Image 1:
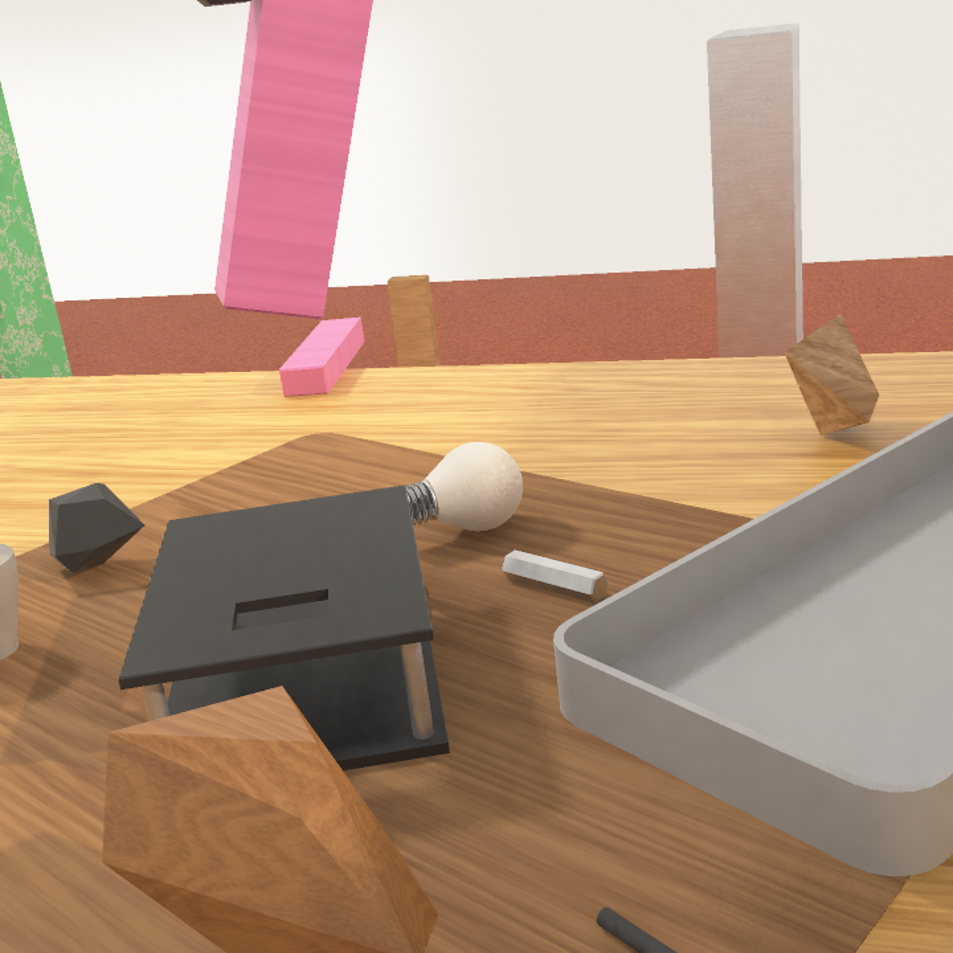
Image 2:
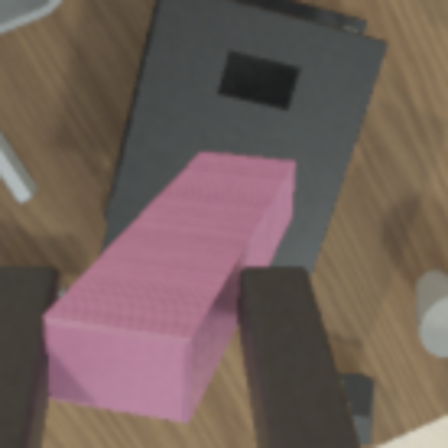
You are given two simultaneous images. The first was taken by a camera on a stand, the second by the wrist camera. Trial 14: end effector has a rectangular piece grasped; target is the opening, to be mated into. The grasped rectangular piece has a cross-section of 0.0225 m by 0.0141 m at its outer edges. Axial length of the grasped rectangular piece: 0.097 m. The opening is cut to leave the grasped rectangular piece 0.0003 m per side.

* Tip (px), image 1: (267, 306)
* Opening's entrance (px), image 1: (281, 609)
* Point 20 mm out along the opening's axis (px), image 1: (266, 534)
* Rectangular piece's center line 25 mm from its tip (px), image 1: (283, 197)
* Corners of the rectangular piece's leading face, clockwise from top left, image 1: (217, 294), (306, 304), (318, 319), (226, 308)
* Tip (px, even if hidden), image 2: (247, 184)
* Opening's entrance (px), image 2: (259, 81)
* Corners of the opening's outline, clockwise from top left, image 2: (229, 50), (301, 67), (288, 111), (217, 94)
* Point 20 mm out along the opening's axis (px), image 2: (266, 100)
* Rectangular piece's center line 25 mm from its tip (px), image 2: (223, 217)
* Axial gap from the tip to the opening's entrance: 73 mm
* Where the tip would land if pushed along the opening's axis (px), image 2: (224, 95)
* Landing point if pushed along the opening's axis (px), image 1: (318, 590)

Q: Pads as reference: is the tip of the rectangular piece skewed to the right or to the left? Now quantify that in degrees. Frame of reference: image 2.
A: 17.0° right

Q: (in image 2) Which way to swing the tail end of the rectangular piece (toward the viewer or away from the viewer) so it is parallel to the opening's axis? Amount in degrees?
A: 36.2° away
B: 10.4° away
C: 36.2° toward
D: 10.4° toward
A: B

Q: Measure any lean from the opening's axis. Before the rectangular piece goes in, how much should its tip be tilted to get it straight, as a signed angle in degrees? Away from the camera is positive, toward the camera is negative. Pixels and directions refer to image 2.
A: -10.4°

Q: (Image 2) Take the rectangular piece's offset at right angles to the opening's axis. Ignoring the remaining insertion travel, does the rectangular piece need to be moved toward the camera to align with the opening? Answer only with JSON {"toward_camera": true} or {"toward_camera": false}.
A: {"toward_camera": true}

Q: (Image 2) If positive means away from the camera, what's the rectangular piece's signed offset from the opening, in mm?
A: +1 mm

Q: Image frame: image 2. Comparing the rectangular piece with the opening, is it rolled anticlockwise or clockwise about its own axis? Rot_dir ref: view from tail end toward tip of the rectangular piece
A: Anticlockwise

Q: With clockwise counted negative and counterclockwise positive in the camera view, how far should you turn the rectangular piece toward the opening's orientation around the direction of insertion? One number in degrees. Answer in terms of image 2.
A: -13.0°

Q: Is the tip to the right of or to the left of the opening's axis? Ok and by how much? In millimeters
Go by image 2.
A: 12 mm left

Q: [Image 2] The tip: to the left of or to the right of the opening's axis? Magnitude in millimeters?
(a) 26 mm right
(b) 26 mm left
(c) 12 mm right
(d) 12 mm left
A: d

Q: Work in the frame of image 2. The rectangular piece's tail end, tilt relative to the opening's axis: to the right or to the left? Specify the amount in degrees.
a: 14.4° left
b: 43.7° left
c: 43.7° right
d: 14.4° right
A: a

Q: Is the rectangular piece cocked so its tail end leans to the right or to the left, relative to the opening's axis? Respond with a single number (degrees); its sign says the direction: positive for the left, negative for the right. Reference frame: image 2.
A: 14.4

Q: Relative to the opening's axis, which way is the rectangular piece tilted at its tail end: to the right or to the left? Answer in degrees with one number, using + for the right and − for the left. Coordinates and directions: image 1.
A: 17.5

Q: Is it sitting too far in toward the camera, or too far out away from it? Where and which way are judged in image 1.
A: Too far out away from it
